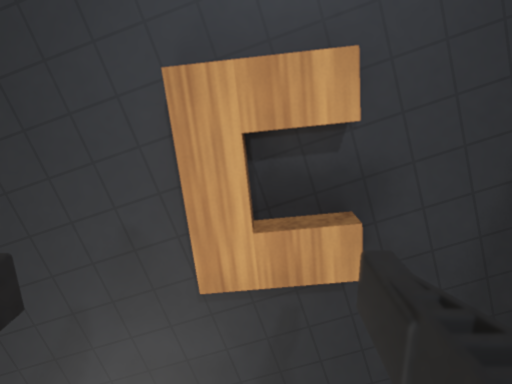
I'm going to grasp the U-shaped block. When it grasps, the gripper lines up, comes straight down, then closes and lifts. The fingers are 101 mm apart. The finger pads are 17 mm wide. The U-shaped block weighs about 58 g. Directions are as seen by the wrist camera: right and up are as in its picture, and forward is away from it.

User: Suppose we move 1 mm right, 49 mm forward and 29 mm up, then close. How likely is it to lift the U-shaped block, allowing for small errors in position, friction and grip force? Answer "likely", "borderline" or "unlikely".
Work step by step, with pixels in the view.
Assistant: Open fingertips: (102, 188) and (325, 186)
Their height above the table: 12 mm
Way in: clear.
The fingers overlap it by 5 mm from their tips.
Width at the pads: 29 mm
Once gripped, the pads press on it head-on.
Weight: about 58 g
Center of mass: (258, 180), 19 mm horizontally from the middle of where it's gripped
The pads can hold that.
Answer: likely
